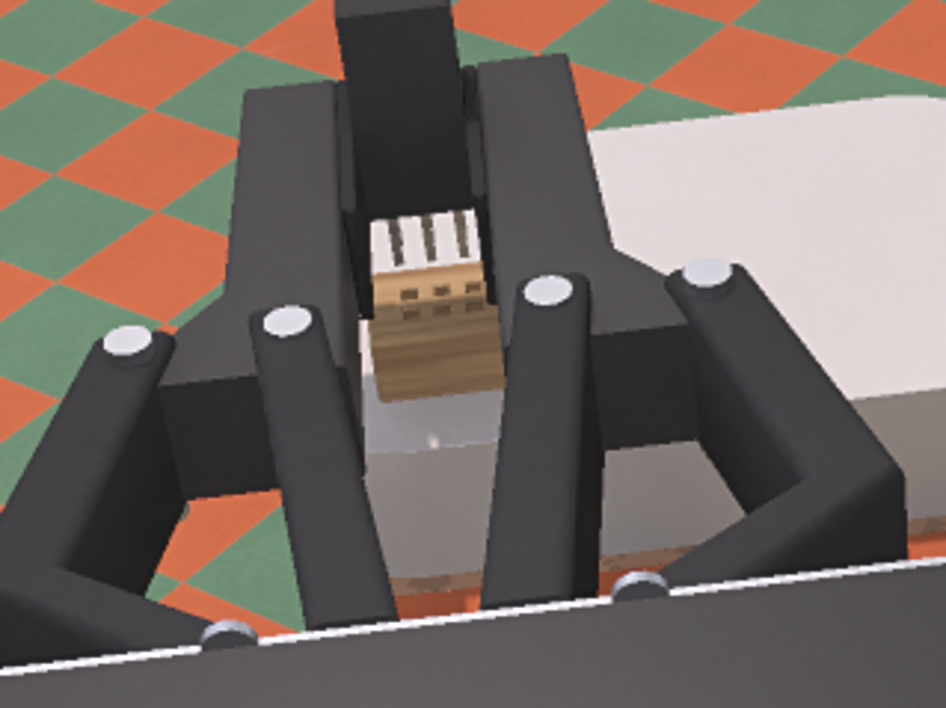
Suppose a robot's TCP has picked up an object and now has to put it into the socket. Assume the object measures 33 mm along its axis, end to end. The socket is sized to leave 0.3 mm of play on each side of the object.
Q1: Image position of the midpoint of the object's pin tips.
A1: (431, 249)

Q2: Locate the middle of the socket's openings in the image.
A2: (442, 299)

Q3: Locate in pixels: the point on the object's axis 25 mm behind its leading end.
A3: (399, 51)

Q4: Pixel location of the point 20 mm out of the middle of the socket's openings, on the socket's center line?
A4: (419, 147)

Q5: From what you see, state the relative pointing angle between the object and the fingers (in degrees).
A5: 89 deg

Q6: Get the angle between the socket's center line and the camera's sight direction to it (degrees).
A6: 53 deg

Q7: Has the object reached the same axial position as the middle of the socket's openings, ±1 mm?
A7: No

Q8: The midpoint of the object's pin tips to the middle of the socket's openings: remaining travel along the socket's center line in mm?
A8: 7.4 mm

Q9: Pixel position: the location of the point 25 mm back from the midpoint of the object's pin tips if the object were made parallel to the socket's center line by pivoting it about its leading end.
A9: (400, 52)

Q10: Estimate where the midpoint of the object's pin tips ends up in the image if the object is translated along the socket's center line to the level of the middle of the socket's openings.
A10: (439, 304)

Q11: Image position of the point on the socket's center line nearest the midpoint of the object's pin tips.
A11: (434, 244)

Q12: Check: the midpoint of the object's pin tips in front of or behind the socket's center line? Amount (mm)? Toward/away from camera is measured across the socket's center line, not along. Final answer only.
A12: In front, 0.7 mm

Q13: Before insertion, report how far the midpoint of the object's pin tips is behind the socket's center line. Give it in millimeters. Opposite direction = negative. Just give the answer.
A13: -0.7

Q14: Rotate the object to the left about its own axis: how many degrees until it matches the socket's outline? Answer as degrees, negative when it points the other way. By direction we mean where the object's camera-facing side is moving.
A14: 0
